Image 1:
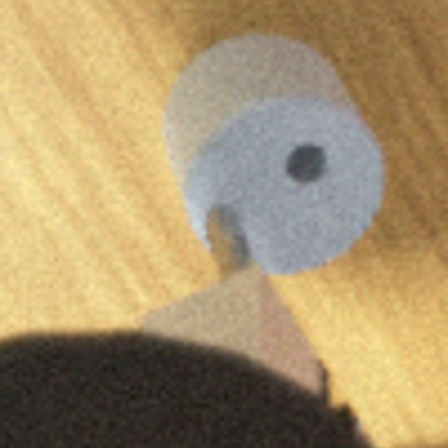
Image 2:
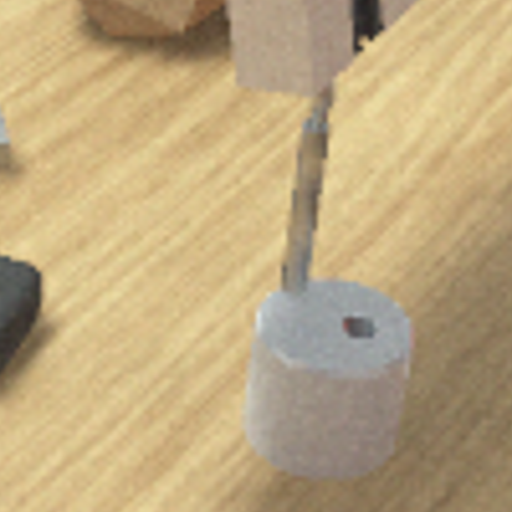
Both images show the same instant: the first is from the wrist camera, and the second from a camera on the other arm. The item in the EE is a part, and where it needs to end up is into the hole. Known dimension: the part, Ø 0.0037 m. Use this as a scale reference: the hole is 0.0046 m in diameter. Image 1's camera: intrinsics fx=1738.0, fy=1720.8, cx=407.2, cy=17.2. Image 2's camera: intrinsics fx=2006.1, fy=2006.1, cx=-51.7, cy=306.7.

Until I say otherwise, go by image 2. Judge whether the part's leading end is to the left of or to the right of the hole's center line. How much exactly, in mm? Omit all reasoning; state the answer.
9.6 mm left
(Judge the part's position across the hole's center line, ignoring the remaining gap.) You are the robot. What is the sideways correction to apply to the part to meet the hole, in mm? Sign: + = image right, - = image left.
+9.6 mm
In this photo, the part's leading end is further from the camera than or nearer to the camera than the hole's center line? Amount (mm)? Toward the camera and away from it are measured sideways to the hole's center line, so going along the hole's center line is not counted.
4.3 mm further
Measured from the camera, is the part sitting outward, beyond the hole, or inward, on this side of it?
Outward
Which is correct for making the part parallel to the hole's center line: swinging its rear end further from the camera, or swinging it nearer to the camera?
Nearer
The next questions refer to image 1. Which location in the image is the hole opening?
[307, 164]
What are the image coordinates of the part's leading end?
[220, 219]
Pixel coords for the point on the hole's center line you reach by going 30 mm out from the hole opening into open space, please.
[376, 303]
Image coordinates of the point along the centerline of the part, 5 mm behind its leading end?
[227, 241]
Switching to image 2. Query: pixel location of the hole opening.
[360, 327]
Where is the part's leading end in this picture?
[293, 288]
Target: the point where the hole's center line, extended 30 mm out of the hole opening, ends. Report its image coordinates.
[392, 140]
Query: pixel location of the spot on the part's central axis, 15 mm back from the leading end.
[306, 196]
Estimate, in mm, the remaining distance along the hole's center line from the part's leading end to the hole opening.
1.5 mm
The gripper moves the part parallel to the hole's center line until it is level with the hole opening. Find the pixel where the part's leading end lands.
[292, 297]
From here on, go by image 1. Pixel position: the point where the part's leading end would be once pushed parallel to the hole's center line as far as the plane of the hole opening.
[218, 213]
